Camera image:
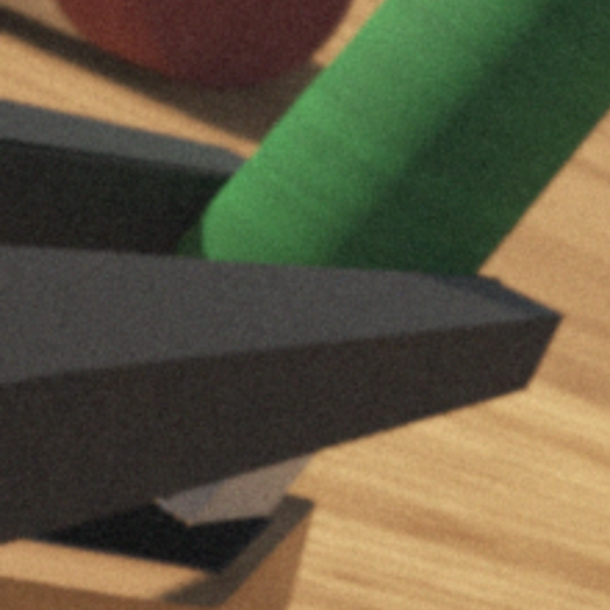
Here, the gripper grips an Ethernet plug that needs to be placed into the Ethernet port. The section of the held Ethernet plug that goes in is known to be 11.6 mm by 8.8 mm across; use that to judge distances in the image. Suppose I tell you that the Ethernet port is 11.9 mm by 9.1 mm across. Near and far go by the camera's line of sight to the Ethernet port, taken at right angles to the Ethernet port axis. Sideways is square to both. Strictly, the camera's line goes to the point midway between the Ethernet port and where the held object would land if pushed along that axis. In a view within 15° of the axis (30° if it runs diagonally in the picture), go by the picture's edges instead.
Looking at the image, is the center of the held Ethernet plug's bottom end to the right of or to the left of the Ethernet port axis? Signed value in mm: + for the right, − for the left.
0.5
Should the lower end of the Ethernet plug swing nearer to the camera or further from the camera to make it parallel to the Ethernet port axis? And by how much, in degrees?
Further, 7°
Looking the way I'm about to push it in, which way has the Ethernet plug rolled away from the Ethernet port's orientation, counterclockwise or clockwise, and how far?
Clockwise, 23°.
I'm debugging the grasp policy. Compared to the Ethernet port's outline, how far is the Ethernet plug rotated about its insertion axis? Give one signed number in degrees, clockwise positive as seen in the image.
23°
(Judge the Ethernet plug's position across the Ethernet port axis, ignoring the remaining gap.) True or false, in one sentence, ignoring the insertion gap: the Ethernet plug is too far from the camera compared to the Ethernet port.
True, it is too far from the camera.
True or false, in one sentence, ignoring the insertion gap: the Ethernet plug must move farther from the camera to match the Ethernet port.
False, it must not move farther from the camera.
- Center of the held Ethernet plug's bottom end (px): (159, 475)
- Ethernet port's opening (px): (137, 525)
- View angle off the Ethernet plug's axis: 66°
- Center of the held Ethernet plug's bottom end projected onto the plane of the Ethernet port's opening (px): (151, 511)
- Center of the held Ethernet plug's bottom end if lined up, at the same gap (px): (145, 488)
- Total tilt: 21°
